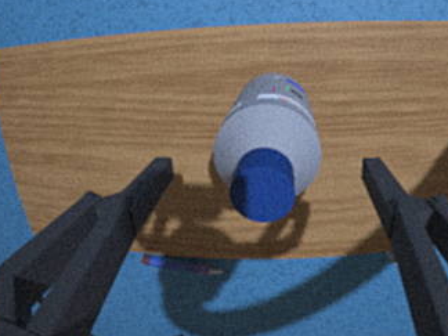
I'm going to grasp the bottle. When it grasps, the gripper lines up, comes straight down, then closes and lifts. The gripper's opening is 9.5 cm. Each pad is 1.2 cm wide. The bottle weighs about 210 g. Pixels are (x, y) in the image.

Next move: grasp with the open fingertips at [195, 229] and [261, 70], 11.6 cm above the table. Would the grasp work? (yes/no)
no
